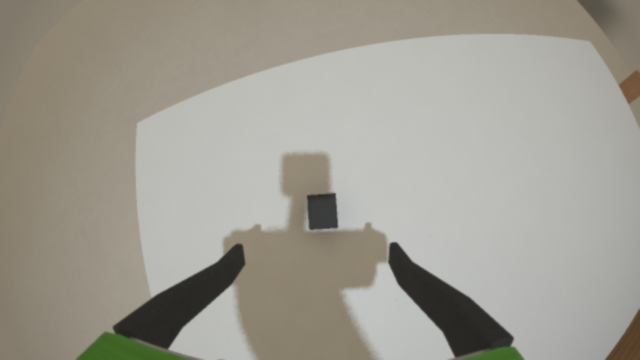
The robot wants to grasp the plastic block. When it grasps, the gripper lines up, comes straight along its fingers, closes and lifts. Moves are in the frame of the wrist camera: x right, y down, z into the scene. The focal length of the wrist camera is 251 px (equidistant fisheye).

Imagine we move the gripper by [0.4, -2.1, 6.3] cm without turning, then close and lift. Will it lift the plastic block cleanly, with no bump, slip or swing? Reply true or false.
true

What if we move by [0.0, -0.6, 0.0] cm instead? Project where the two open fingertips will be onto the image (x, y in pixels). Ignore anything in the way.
[243, 245] and [389, 243]

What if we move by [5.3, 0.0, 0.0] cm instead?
[331, 256] and [464, 247]

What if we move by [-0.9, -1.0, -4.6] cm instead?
[196, 260] and [399, 262]

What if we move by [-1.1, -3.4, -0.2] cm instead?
[224, 199] and [372, 197]

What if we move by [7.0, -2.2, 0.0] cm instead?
[359, 220] and [486, 212]

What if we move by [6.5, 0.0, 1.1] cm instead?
[349, 251] and [469, 241]

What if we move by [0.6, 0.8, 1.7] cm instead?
[260, 260] and [390, 258]

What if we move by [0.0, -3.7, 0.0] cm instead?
[242, 195] and [390, 192]
